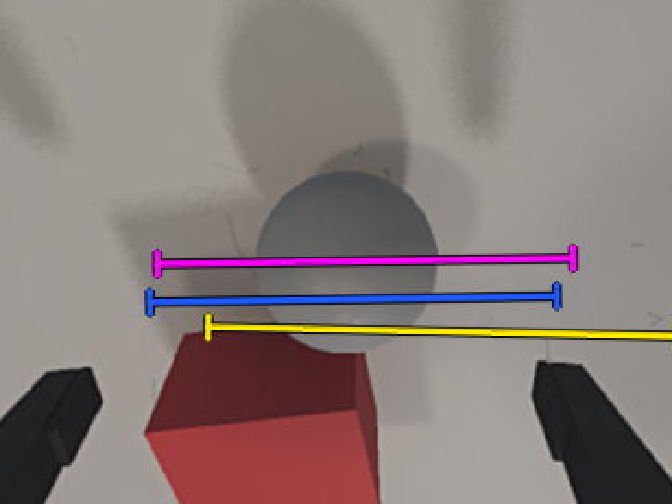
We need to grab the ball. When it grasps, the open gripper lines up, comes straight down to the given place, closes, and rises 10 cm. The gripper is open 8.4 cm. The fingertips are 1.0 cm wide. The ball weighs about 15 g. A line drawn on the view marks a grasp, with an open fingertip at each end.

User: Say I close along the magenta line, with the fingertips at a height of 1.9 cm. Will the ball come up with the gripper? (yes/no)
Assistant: yes
